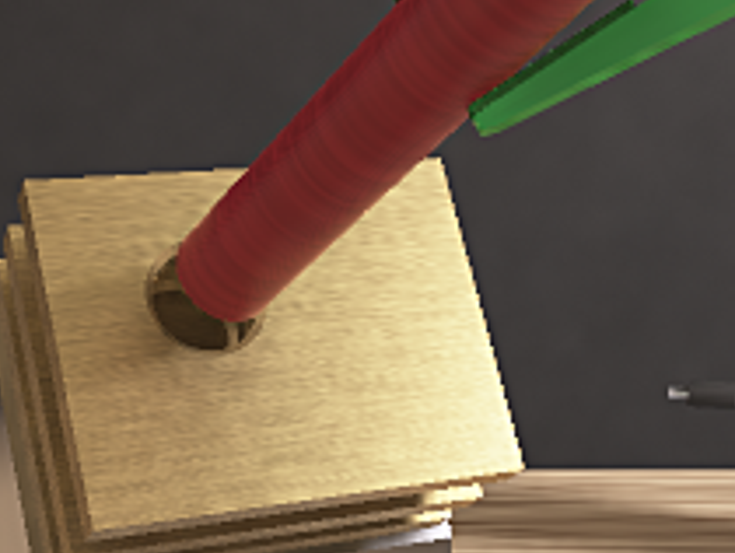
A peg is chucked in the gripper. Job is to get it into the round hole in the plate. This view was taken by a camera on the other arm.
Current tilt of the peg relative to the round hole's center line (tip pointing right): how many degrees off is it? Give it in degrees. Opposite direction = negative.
-10.9
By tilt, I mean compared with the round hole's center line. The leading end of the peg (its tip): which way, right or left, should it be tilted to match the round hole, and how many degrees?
Right, 10.9°
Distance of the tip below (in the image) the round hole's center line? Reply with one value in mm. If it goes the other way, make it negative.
0
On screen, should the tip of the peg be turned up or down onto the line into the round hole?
up
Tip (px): (223, 274)
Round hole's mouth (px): (207, 296)
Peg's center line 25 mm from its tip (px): (301, 195)
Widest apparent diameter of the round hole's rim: 110 px
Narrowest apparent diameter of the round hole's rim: 96 px
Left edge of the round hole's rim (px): (153, 289)
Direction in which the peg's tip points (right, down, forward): [-0.50, 0.37, 0.78]
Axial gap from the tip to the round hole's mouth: 9 mm
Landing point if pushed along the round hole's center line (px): (208, 297)
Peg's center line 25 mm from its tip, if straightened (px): (271, 203)
